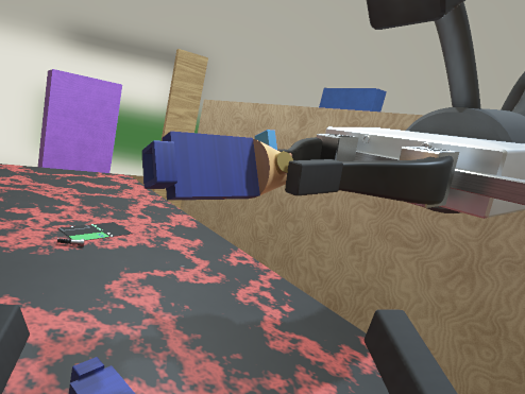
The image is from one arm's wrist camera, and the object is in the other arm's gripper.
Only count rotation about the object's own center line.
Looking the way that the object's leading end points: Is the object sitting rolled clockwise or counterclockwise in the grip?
clockwise

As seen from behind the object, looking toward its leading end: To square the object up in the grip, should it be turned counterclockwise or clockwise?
counterclockwise
